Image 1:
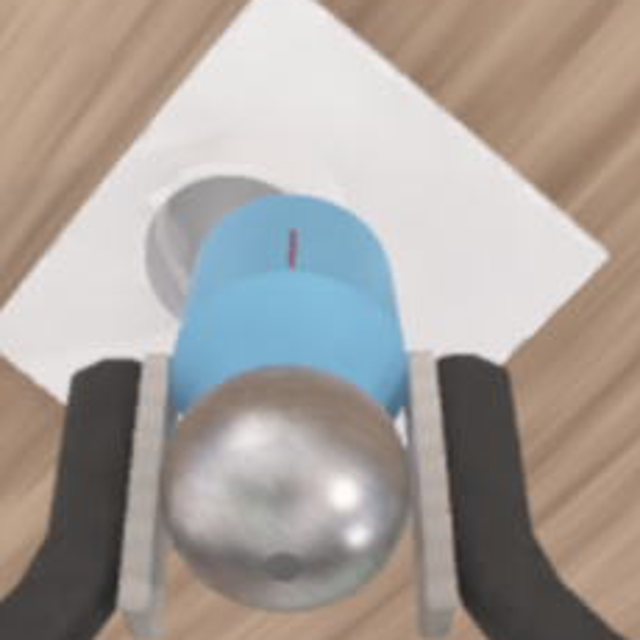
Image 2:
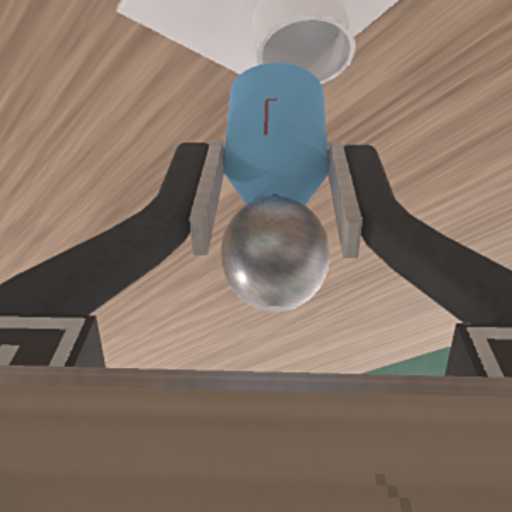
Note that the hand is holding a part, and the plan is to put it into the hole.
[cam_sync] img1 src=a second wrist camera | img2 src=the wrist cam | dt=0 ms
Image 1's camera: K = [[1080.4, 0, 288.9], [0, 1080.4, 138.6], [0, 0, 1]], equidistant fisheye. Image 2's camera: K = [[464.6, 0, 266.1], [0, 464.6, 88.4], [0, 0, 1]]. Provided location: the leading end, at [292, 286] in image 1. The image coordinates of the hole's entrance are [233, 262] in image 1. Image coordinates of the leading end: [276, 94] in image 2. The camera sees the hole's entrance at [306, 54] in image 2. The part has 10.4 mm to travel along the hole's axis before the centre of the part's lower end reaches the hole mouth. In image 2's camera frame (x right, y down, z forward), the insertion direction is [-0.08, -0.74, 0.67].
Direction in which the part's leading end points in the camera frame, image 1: [0.02, -0.29, 0.96]
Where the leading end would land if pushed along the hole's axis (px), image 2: [272, 62]
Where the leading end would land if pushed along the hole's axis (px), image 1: [302, 249]
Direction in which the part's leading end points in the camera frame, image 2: [0.02, -0.74, 0.67]
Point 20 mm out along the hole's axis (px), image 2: [319, 119]
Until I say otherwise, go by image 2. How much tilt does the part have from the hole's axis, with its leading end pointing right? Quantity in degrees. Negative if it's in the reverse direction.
6
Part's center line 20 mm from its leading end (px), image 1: [289, 380]
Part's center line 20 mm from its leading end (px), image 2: [276, 169]
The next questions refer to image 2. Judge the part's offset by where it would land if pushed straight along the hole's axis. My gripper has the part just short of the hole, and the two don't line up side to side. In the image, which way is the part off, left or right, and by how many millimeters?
Left, 8.2 mm
